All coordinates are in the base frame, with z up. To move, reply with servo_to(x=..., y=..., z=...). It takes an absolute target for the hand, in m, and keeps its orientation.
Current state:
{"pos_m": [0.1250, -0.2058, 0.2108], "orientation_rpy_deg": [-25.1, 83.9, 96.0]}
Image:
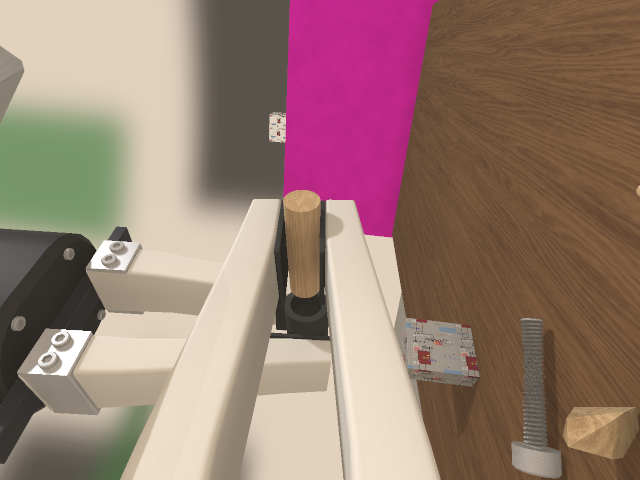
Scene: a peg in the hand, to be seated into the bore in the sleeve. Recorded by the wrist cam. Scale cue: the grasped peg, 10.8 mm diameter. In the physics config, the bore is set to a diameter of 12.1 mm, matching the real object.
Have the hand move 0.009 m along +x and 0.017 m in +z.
servo_to(x=0.1340, y=-0.2058, z=0.2278)
